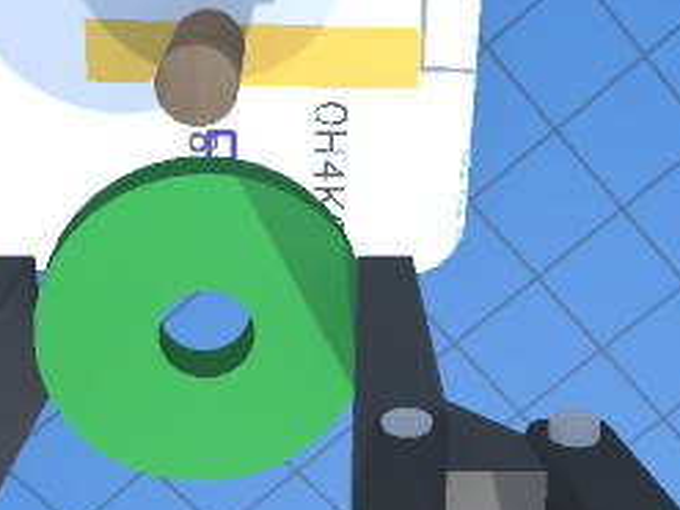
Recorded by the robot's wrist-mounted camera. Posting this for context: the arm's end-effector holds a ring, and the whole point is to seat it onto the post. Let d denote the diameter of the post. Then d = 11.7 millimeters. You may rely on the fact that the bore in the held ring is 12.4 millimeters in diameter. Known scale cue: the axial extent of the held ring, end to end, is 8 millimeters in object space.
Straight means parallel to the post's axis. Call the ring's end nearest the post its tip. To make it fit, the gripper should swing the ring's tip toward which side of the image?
Right
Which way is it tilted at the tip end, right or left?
left
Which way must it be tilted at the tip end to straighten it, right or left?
right
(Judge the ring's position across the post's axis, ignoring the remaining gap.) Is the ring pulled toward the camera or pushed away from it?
pushed
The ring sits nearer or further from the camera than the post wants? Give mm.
Further, 26.5 mm.
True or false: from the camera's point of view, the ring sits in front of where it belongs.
False
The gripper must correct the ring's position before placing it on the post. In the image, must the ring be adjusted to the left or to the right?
To the left
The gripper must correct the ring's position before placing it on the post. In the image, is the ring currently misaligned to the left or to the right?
To the right
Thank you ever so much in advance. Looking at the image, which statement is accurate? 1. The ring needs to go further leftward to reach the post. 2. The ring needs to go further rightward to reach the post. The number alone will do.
1
